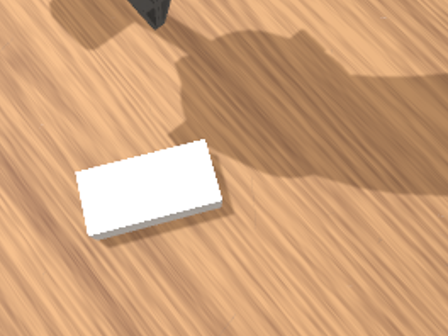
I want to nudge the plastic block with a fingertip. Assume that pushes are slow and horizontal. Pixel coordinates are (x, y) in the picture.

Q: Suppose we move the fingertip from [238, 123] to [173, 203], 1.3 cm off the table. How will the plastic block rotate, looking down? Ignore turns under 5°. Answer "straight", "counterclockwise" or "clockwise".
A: clockwise
